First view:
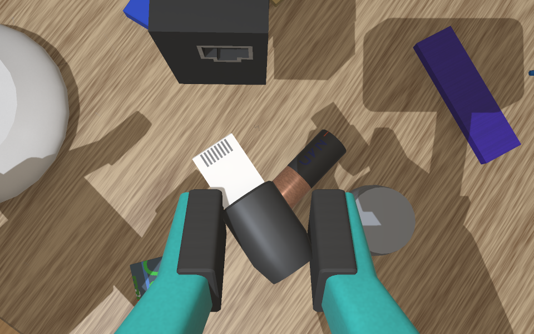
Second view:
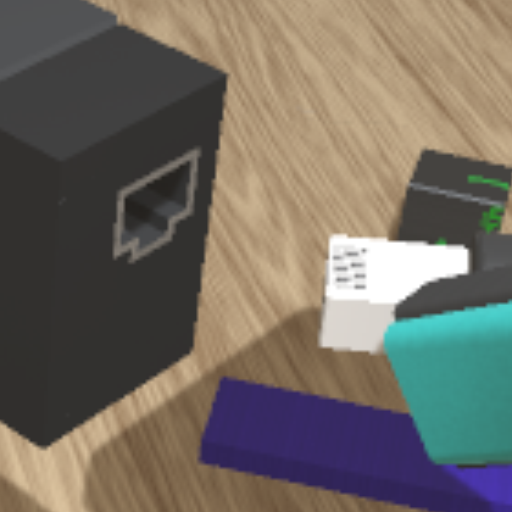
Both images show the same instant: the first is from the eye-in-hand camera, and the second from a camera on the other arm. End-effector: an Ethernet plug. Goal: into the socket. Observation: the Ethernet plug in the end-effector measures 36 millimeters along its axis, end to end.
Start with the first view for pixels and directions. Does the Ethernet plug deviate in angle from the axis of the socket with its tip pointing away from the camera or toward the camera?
Away
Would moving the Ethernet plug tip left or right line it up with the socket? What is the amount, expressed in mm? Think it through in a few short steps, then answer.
Tip at (213, 147), socket at (225, 52)
Gap along the axis ≈ 25.9 mm
Pushed straight in, it lands at (215, 49)
Its miss has a component of 10.3 px left
Scale that way ≈ 3.84 px/mm
Offset = 10.3 / 3.84 = 2.7 mm
Answer: Right, 2.7 mm
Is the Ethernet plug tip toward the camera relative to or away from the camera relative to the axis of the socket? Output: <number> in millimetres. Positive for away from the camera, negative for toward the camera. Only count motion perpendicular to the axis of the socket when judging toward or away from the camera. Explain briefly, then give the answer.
The first view: tip at (213, 147), socket at (225, 52)
The second view: tip at (324, 290), socket at (156, 202)
Let g be the gap along the axis, d the offset away from the first view's camera, and s the offset to the right in the first view
s ≈ -2.7 mm
In the first view it looks 23.4 mm out along the axis: 0.93 g + 0.36 d = 23.4
In the second view it looks -0.2 mm across the axis (down is positive): 0.83 d - 0.55 s = -0.2
Solving: g = 25.9 mm, d = -2.0 mm
Answer: -2.0
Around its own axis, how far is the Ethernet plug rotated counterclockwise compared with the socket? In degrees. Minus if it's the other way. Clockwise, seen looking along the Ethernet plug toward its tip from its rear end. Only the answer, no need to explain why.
1
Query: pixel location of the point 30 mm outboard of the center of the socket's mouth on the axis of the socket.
(223, 165)
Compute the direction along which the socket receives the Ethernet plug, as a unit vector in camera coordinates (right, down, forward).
[0.01, -0.99, 0.12]
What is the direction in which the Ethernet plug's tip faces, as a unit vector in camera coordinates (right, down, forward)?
[-0.56, -0.82, 0.12]
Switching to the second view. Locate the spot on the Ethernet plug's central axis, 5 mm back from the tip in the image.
(371, 294)
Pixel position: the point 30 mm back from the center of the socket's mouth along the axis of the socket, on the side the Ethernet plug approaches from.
(365, 314)
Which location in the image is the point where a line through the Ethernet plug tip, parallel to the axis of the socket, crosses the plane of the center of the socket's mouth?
(143, 194)
